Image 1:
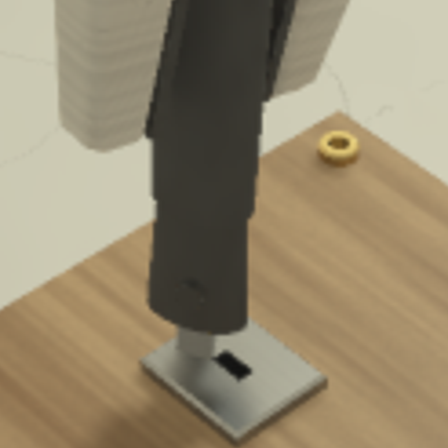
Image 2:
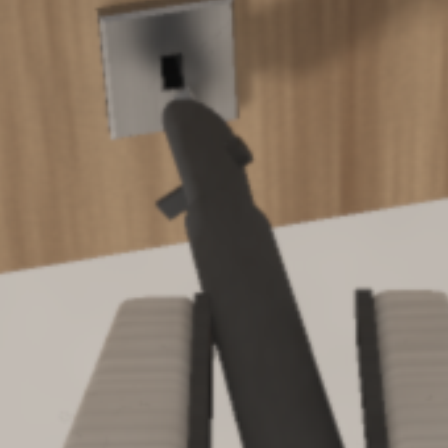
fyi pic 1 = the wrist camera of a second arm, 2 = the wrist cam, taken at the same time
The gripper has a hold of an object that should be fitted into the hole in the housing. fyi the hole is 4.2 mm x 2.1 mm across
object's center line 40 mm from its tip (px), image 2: [281, 406]
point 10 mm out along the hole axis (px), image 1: [230, 287]
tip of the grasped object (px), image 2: [191, 103]
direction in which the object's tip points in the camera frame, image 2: [-0.15, -0.46, 0.87]
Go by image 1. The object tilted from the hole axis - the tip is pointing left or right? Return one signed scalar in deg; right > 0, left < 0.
-4
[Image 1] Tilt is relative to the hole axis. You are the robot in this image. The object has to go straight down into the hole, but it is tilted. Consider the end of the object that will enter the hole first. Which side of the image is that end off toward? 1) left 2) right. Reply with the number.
1
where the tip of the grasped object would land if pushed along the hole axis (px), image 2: [191, 101]
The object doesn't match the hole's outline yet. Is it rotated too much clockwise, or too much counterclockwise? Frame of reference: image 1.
It's rotated too much counterclockwise.
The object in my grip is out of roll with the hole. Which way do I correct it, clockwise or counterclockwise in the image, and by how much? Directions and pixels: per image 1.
Clockwise, by 31°.
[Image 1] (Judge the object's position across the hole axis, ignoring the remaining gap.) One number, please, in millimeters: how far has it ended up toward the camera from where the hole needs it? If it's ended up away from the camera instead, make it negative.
-1.9 mm
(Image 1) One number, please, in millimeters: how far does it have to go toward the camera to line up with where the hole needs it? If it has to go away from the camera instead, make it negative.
+1.9 mm
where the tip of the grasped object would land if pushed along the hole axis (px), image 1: [195, 352]
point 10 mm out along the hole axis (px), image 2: [193, 142]
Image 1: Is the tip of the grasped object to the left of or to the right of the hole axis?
left
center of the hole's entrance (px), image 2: [172, 72]
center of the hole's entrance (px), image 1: [233, 365]
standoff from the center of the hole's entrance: 0.3 mm
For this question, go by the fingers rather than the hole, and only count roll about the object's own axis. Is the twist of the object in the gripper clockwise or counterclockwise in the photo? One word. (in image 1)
counterclockwise
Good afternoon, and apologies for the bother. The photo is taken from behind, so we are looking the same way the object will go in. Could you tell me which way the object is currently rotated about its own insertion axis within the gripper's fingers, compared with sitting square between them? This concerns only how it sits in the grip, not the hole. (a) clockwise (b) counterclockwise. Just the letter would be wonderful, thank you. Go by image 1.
b
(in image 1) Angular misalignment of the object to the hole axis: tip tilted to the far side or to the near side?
far side
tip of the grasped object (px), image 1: [195, 350]
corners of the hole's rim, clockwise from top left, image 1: [211, 359], [226, 349], [254, 371], [239, 381]
